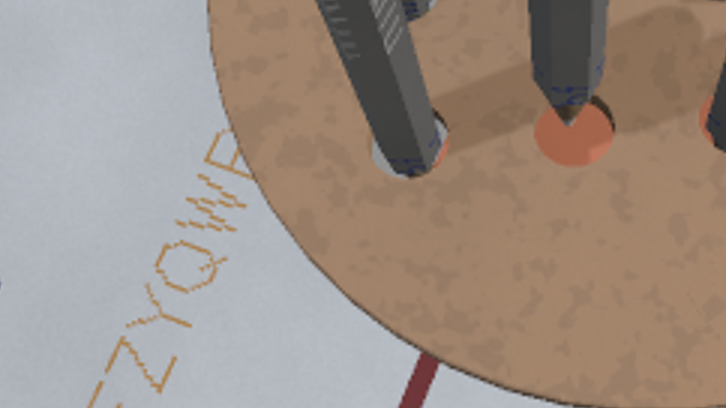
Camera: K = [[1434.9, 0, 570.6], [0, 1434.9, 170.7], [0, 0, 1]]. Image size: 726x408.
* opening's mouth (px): [573, 127]
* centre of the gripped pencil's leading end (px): [567, 124]
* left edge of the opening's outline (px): [533, 127]
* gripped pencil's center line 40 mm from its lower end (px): [568, 27]
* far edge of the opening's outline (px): [574, 89]
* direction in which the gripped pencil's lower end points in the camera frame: [0.00, 0.28, 0.96]
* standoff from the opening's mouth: 1.2 mm
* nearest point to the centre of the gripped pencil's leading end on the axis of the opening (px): [574, 125]
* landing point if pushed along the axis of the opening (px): [567, 126]
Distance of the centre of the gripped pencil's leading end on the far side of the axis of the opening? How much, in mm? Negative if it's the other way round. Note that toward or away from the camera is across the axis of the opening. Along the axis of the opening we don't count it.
+0.2
